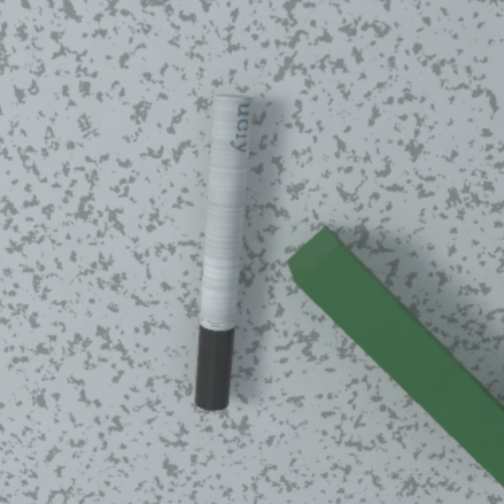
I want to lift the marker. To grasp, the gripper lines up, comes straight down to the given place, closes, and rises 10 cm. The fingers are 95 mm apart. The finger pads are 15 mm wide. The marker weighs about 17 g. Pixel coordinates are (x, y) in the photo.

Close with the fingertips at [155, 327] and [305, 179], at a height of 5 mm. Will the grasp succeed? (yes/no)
yes
